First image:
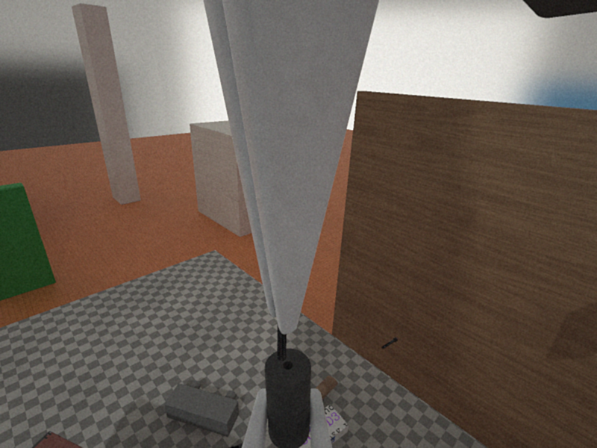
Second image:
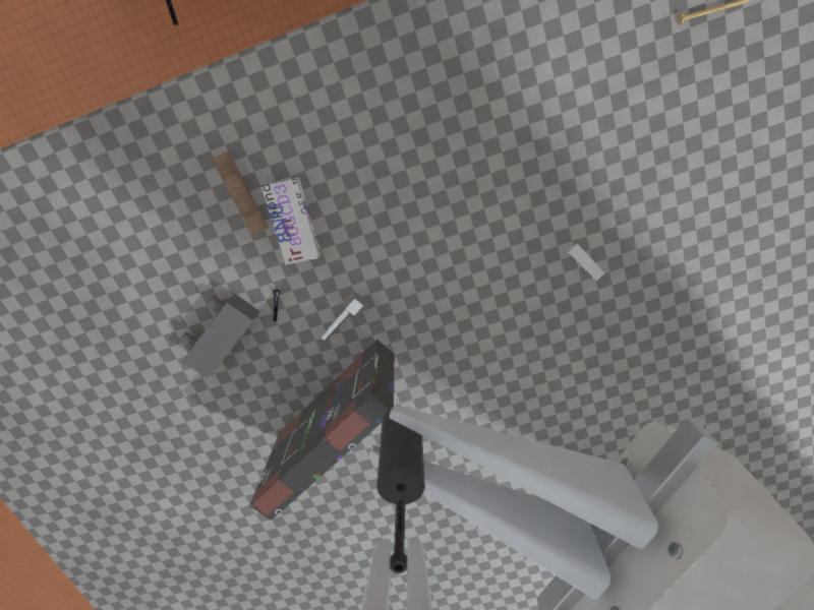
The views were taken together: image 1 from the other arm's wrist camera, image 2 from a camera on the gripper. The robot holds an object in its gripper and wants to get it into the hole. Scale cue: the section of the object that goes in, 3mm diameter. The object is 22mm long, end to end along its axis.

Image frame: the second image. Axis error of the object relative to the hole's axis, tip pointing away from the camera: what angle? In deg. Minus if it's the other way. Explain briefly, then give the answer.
If it were straight, the object would be seen about 46° from end-on
It's seen about 44° from end-on
Its back end leans 46 - 44 = 2° towards the camera, so its tip points away from the camera
=> 2

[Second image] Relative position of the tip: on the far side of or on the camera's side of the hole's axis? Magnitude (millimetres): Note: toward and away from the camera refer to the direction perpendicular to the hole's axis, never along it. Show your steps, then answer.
The second image: tip at [400, 503], hole at [400, 487]
The first image: tip at [281, 357], hole at [287, 365]
Let g be the gap along the axis, d the offset away from the second image's camera, and s the offset to the right in the second image
s ≈ 0.0 mm
In the second image it looks 4.4 mm out along the axis: 0.7 g + 0.72 d = 4.4
In the first image it looks 2.2 mm out along the axis: 0.66 g - 0.27 d - 0.7 s = 2.2
Solving: g = 4.2 mm, d = 2.1 mm
=> 2.1 mm to the far side
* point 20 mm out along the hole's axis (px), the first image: [286, 317]
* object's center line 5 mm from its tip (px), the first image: [281, 345]
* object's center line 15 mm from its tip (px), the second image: [399, 544]
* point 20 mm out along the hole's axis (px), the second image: [400, 542]
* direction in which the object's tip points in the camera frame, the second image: [0.01, -0.34, 0.94]
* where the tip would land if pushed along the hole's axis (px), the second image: [400, 492]
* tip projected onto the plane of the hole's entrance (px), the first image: [281, 367]

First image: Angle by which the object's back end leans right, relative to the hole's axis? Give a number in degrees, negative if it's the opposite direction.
2

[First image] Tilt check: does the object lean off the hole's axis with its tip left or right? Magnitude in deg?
2° left
